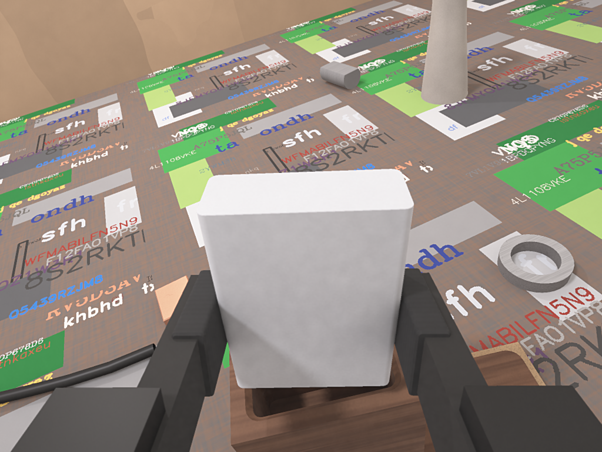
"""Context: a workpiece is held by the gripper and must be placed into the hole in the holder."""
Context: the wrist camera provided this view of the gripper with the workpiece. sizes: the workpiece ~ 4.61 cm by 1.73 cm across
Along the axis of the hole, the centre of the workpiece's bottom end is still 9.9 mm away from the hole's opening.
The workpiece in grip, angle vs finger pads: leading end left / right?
right

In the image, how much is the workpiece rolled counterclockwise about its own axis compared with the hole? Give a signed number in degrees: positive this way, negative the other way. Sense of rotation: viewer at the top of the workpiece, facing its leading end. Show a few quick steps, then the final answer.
Across its leading end, its midline runs from (240, 363) to (385, 360)
Matched to the hole, that would run from (239, 373) to (383, 351)
So it's rolled about 9° clockwise
=> -9

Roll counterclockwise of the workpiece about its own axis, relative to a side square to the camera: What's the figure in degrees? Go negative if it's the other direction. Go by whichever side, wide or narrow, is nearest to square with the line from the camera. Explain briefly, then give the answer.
Across its leading end, its midline runs from (240, 363) to (385, 360)
Square to the camera, that would run from (239, 365) to (385, 359)
So it's rolled about 2° clockwise
=> -2

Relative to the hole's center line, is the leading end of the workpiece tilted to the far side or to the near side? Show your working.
If it were straight, the workpiece would be seen about 30° from end-on
It's seen about 35° from end-on
Its top leans 35 - 30 = 5° to the far side, so its leading end points to the near side
=> near side

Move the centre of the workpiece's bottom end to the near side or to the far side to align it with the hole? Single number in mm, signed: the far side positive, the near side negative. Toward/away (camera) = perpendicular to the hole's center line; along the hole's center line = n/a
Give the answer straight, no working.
1.4

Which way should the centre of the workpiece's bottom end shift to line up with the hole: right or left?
right

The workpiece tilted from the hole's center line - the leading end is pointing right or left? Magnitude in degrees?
9 deg left
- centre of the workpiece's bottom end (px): (312, 362)
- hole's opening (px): (319, 372)
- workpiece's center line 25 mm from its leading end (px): (309, 307)
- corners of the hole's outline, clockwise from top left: (248, 363), (380, 332), (397, 382), (251, 416)
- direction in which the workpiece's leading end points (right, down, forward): [0.05, 0.81, 0.59]
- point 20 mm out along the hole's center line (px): (309, 340)
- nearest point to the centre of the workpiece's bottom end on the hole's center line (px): (314, 357)
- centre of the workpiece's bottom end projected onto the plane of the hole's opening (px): (317, 377)
